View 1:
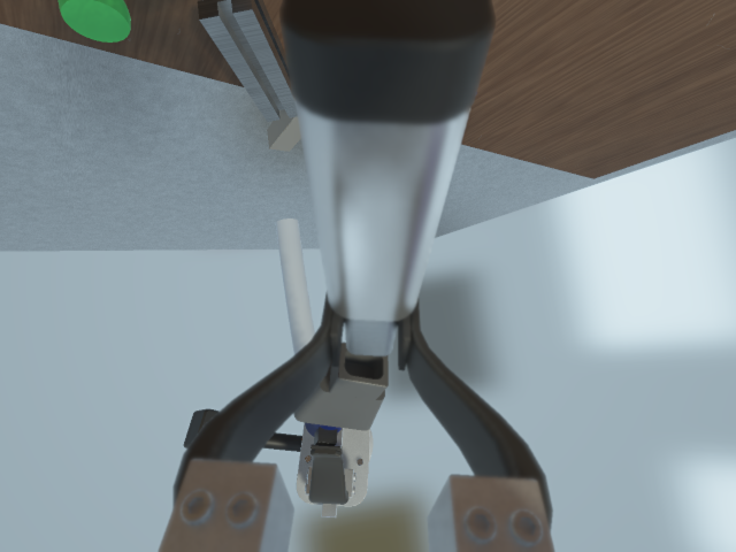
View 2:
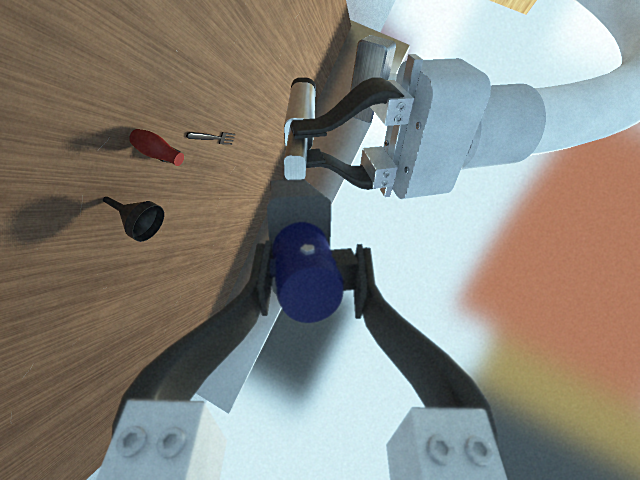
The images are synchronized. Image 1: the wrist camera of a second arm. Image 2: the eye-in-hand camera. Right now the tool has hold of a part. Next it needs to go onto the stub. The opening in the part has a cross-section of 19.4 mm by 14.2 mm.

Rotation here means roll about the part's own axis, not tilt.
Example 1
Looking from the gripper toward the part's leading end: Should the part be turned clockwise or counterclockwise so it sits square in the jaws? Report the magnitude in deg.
clockwise, 2 degrees
